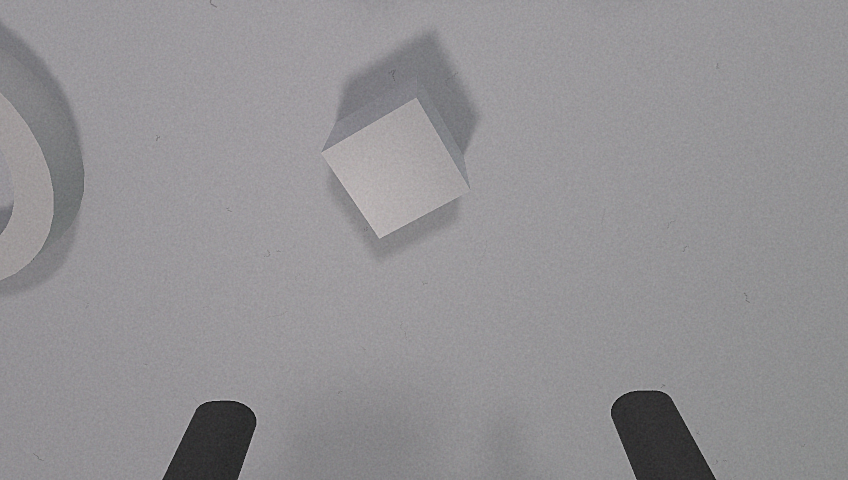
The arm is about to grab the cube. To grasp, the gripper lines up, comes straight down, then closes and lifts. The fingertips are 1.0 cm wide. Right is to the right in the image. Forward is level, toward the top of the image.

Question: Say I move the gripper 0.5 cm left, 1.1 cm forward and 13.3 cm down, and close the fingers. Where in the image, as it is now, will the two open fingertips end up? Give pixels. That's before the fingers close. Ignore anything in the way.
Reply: [324, 152] and [503, 147]

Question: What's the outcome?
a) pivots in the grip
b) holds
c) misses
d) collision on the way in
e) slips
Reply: b
